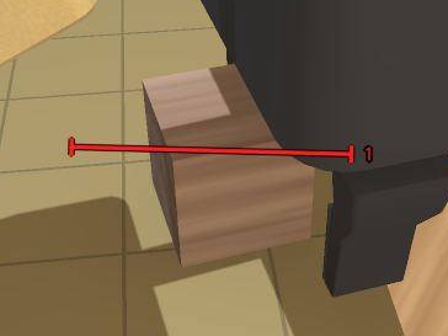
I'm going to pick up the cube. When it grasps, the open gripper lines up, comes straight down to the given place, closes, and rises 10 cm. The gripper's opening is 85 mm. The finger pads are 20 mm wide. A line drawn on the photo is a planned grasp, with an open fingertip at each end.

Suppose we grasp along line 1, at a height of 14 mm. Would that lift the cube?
Yes.
